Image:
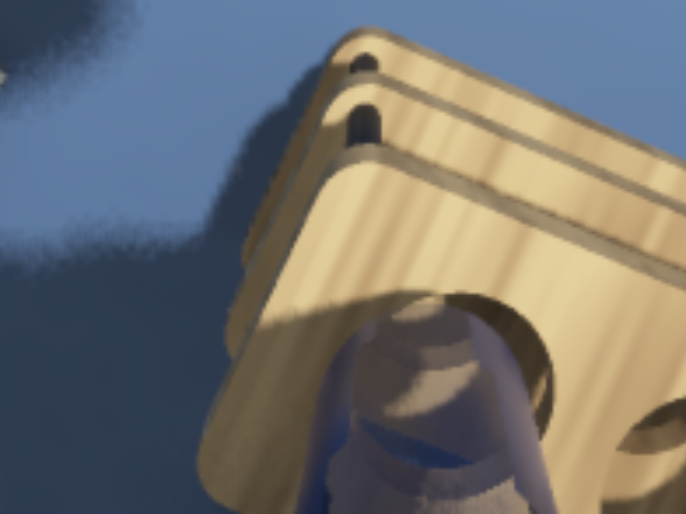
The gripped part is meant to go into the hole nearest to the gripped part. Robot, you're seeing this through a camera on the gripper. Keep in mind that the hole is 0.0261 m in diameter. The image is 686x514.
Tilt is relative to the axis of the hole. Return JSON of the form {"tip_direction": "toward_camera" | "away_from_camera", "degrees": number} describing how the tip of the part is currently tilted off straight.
{"tip_direction": "away_from_camera", "degrees": 13}

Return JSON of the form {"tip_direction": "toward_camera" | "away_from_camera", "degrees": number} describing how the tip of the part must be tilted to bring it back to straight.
{"tip_direction": "toward_camera", "degrees": 13}

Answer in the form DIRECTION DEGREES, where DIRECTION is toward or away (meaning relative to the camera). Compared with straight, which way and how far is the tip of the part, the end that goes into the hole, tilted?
away 13

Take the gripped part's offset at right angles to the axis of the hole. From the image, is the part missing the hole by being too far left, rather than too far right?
Yes

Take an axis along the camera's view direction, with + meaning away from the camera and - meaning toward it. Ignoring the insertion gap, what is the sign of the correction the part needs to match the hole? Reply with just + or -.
+
